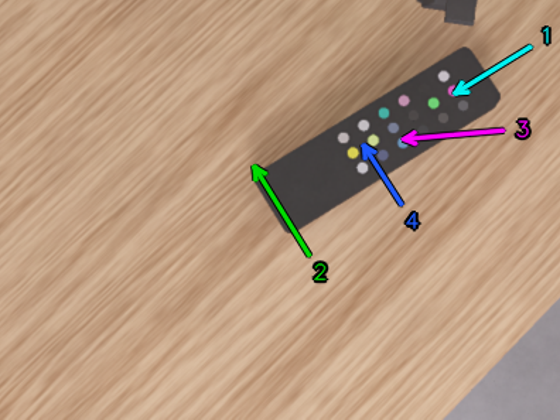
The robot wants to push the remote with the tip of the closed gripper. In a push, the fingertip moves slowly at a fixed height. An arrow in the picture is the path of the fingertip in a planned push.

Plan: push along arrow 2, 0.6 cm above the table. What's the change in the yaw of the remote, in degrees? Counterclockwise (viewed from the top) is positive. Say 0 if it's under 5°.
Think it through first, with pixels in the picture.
The push goes from (309, 255) to (254, 167).
In the picture, it goes mostly up.
The center of mass is at (377, 139).
The push's line passes left of the center of mass.
Pushing up, left of the center of mass, turns it clockwise.
Answer: -31
